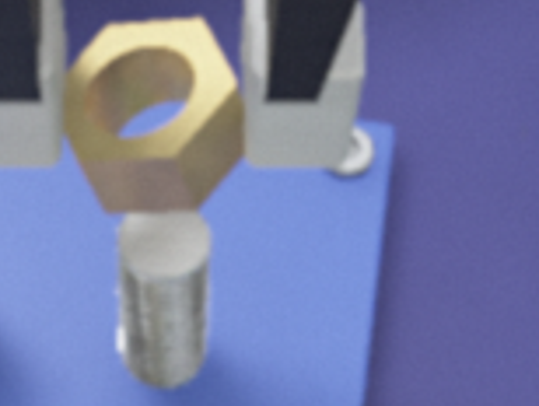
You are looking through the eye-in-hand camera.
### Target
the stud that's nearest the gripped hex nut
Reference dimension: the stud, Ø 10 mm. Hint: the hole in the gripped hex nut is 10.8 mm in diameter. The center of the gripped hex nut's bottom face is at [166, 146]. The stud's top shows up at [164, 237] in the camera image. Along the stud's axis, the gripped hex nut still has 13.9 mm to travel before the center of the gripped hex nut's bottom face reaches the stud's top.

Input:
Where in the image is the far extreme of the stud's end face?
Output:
[164, 196]
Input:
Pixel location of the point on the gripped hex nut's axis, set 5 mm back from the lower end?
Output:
[151, 113]
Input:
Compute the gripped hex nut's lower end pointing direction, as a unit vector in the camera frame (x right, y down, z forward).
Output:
[0.29, 0.55, 0.78]
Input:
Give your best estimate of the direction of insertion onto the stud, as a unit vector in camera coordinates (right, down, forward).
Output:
[0.00, 0.45, 0.89]
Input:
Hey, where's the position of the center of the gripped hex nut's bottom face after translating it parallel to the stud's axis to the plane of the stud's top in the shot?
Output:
[165, 217]
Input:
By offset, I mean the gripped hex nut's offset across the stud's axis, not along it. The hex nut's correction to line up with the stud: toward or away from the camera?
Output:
Toward
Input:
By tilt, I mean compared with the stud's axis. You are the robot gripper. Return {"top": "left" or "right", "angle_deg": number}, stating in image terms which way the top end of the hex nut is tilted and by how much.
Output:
{"top": "left", "angle_deg": 17.2}
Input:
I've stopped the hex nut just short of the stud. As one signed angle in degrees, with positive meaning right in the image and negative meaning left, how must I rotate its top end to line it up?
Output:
17.2°
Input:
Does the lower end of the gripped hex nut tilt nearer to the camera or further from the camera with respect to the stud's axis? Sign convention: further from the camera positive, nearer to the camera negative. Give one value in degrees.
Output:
-8.2
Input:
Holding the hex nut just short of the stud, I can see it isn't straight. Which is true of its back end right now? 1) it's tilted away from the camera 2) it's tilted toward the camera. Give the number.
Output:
1
